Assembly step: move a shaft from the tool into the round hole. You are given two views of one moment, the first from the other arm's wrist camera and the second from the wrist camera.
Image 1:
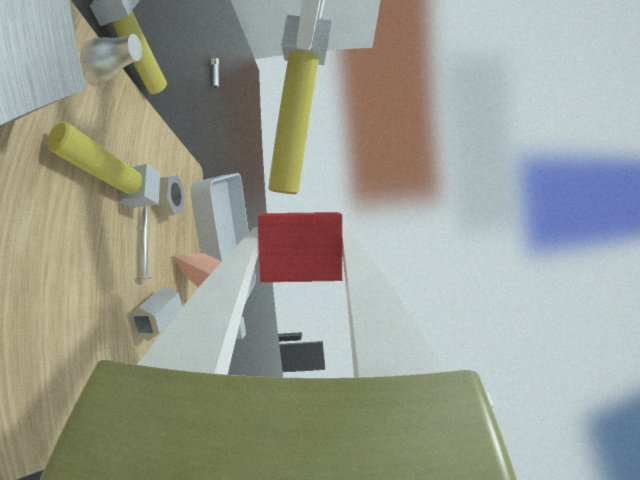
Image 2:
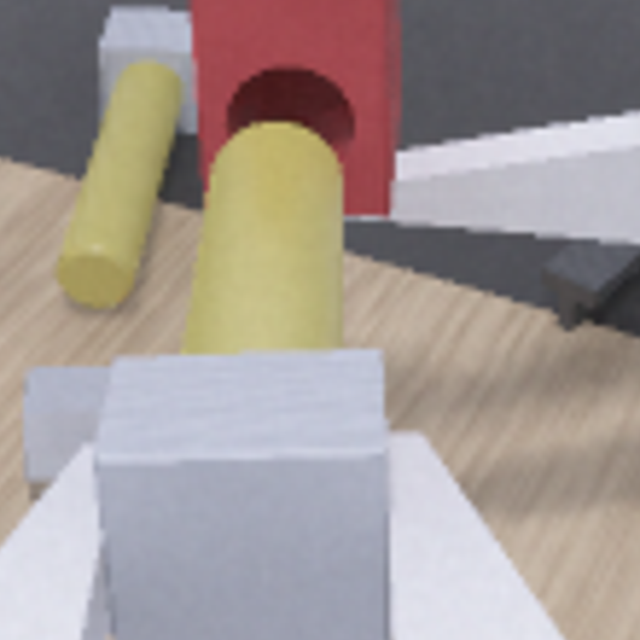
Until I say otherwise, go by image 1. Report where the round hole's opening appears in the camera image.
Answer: (287, 213)
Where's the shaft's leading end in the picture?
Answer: (283, 192)
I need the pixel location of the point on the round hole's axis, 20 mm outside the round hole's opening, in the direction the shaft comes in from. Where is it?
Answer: (287, 176)
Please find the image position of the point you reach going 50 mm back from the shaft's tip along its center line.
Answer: (296, 102)
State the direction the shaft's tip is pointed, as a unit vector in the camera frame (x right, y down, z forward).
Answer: [-0.14, 0.97, 0.17]
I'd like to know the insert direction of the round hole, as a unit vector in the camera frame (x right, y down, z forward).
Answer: [0.01, 0.99, 0.10]
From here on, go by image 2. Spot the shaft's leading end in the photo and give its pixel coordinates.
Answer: (276, 181)
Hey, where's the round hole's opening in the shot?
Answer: (290, 124)
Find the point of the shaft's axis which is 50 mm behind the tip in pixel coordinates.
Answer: (264, 343)
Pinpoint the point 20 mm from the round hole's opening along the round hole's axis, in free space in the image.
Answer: (275, 198)
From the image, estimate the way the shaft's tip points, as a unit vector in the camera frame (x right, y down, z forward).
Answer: [-0.01, -0.50, 0.87]
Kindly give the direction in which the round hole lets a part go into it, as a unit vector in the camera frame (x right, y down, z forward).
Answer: [0.07, -0.63, 0.78]
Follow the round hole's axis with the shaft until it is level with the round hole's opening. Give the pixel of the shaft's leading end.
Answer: (284, 140)
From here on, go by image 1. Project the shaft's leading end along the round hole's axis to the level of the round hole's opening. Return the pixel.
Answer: (283, 213)
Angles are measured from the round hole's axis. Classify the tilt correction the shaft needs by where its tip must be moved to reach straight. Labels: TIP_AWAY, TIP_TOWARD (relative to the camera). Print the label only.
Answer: TIP_TOWARD
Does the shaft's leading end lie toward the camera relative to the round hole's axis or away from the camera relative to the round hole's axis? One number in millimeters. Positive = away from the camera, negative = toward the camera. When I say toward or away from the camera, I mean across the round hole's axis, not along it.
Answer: 1
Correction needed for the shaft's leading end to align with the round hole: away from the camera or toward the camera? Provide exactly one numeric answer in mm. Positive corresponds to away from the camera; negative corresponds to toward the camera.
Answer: -1
